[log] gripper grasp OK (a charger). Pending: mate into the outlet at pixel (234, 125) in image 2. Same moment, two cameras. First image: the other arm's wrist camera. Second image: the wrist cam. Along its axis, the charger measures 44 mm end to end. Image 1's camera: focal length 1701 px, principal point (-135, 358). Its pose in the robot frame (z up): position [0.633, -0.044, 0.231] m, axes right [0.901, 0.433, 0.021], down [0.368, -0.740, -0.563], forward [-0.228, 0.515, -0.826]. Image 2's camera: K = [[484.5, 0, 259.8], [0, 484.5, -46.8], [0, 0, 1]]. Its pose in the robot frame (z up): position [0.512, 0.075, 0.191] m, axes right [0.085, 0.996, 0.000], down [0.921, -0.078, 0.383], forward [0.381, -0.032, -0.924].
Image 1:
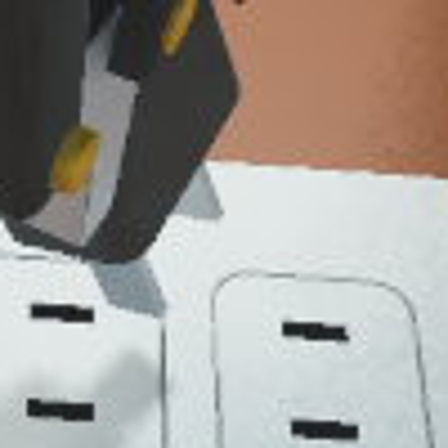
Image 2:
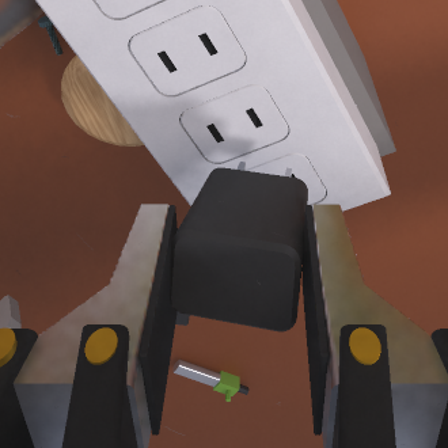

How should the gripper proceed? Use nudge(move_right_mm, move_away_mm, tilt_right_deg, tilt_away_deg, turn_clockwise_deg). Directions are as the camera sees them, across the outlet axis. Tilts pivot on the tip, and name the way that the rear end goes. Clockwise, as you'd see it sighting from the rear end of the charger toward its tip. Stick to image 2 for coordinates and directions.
nudge(-8.9, -6.1, 9, 23, -29)
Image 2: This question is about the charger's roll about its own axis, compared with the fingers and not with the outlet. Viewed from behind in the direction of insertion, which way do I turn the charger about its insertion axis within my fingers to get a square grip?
Anticlockwise
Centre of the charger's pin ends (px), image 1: (167, 261)
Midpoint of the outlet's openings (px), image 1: (60, 360)
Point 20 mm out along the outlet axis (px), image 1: (84, 245)
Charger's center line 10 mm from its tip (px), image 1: (141, 199)
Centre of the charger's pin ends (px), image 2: (265, 175)
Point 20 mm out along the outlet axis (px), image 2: (230, 182)
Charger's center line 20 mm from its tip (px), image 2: (253, 214)
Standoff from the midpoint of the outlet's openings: 12.1 mm
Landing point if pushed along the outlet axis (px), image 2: (264, 142)
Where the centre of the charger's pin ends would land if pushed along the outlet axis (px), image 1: (149, 329)
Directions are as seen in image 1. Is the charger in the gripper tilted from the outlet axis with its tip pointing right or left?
Right
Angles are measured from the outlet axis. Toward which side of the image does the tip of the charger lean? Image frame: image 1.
Right
